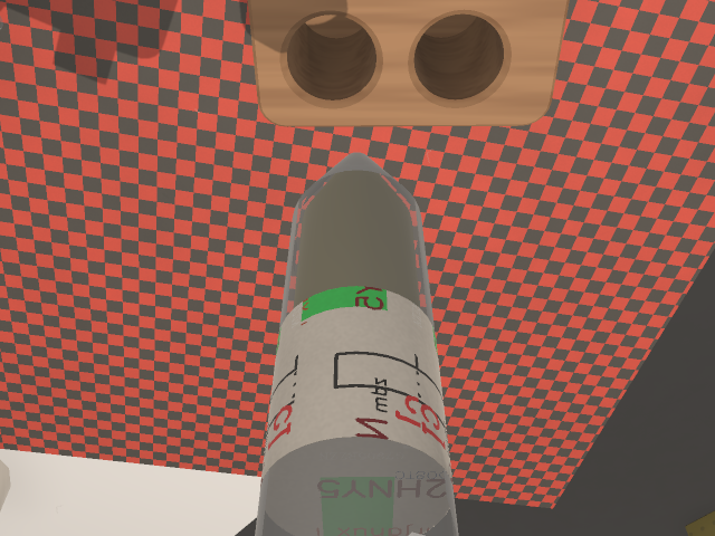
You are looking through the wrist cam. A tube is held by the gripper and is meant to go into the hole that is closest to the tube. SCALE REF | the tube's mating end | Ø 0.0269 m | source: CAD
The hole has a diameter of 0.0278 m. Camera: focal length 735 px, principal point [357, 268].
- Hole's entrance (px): [331, 61]
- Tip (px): [357, 164]
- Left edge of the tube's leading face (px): [342, 164]
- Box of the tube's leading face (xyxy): [342, 152, 371, 176]
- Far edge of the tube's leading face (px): [356, 177]
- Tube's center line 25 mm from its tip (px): [357, 228]
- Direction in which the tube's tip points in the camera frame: [0.00, -0.63, 0.78]
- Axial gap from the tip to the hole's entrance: 67.4 mm
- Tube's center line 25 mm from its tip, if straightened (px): [357, 228]
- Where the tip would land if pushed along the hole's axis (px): [357, 48]
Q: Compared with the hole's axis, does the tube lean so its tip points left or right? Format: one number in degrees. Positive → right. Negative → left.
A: 0
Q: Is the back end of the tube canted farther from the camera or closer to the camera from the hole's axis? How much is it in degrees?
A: 0 degrees
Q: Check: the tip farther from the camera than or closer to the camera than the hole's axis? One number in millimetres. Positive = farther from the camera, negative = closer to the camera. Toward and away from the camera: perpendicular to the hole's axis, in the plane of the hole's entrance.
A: -4.5
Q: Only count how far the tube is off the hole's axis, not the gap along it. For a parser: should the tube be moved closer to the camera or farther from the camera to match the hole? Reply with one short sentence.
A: It should be moved farther from the camera.
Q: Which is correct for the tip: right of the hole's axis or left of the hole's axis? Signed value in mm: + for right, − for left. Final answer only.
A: +7.7
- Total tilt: 0 degrees
